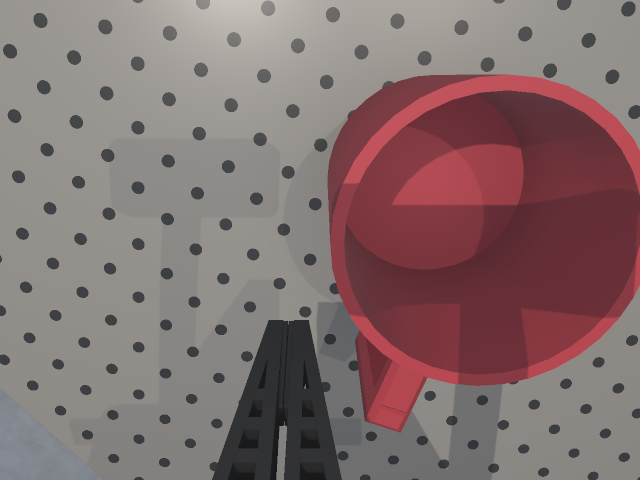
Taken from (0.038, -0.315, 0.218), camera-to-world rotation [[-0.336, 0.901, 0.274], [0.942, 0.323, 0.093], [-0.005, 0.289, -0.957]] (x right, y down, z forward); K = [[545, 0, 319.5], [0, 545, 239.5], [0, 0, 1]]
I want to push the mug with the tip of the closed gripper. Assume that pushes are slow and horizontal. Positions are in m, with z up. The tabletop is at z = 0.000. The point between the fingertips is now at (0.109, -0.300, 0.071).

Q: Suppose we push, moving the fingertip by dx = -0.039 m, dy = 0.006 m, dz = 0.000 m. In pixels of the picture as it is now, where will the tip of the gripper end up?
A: (353, 217)

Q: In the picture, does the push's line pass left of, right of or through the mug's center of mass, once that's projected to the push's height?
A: Left of it

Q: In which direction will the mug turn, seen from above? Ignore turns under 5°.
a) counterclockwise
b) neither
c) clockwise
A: c
